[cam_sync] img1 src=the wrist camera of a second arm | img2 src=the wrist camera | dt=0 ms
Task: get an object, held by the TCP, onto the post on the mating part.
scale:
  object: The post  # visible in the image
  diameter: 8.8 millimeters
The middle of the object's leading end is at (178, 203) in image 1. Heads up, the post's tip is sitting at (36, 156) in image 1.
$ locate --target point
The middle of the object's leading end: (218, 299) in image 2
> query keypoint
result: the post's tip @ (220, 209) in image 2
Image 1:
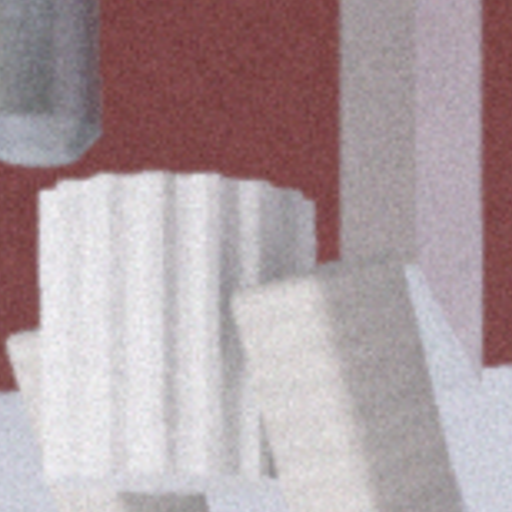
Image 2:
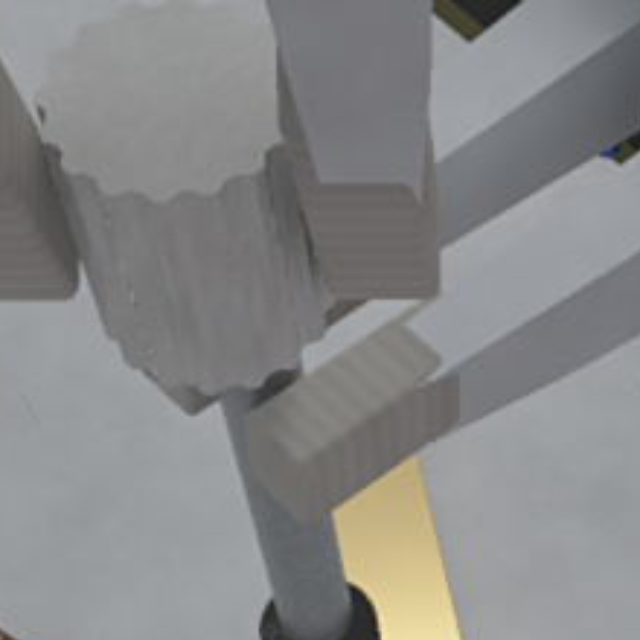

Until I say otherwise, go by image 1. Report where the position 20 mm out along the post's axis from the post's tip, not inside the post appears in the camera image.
(42, 459)
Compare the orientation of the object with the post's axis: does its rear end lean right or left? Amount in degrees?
left, 1°
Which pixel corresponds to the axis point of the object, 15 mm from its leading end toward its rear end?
(179, 419)
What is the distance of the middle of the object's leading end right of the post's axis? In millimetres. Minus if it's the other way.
9.6
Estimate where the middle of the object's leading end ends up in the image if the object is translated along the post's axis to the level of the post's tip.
(177, 178)
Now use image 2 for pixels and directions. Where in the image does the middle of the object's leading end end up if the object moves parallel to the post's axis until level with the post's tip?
(222, 314)
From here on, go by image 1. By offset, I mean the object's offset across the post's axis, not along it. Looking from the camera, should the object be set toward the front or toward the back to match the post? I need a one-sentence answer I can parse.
It should be set toward the front.
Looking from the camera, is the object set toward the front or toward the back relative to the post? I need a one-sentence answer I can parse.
It is set toward the back.
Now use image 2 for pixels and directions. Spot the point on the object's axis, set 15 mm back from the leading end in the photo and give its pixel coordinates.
(181, 149)
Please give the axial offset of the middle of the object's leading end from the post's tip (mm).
1.7 mm
